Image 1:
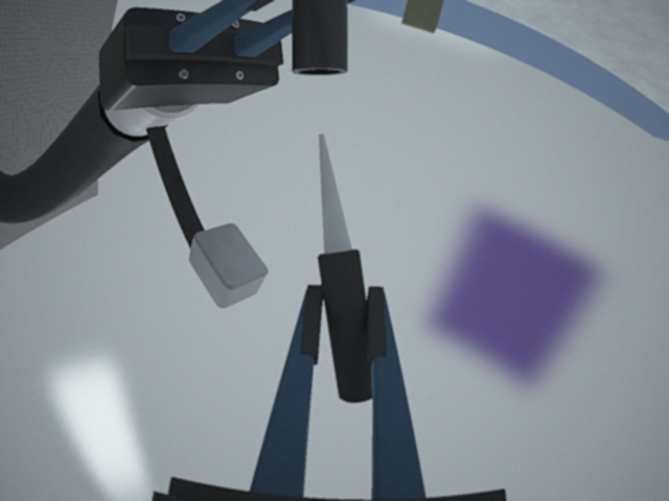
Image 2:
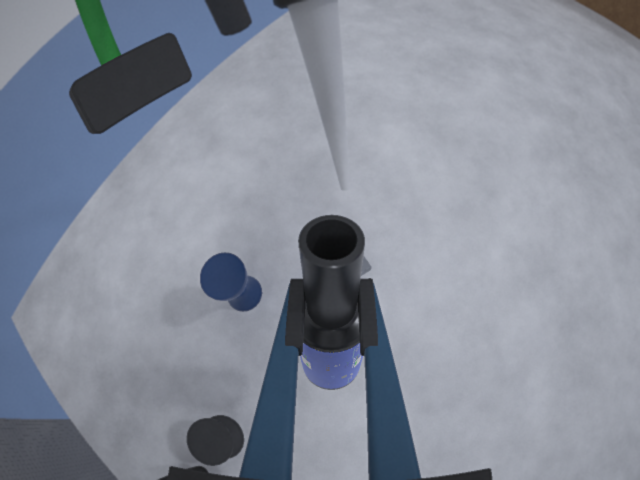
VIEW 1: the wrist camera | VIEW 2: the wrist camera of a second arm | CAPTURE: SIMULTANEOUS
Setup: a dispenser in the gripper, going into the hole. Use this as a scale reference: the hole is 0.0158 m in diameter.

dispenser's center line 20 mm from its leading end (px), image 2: (332, 110)
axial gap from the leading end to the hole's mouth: 23.8 mm
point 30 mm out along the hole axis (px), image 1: (320, 151)
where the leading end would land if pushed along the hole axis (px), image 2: (342, 245)
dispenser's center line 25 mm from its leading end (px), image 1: (330, 198)
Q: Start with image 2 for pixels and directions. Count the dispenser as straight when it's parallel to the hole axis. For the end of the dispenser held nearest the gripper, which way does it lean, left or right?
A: left
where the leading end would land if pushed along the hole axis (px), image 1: (320, 73)
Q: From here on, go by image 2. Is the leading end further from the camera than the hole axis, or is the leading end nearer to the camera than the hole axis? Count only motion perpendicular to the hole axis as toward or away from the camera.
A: nearer
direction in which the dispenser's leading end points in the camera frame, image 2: [0.17, 0.81, 0.55]
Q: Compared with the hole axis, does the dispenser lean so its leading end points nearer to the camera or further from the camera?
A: nearer
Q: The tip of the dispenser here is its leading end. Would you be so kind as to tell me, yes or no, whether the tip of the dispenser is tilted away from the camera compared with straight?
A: No
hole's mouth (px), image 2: (331, 239)
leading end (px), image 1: (321, 134)
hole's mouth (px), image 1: (319, 72)
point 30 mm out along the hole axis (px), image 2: (331, 163)
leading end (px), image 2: (345, 188)
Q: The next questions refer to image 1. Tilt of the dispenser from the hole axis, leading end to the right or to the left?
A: left
